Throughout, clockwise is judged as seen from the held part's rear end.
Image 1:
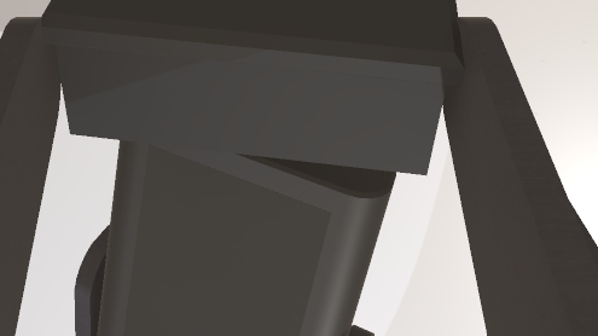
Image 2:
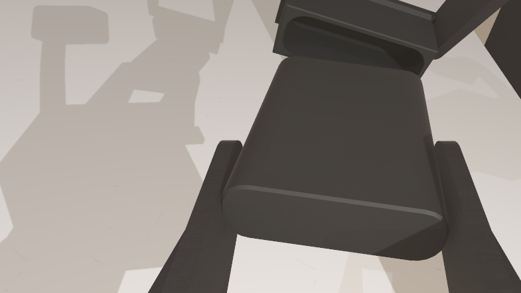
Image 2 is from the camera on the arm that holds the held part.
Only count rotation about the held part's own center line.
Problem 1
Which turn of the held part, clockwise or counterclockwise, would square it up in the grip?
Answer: Counterclockwise

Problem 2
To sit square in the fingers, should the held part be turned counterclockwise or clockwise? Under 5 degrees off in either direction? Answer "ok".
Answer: Counterclockwise
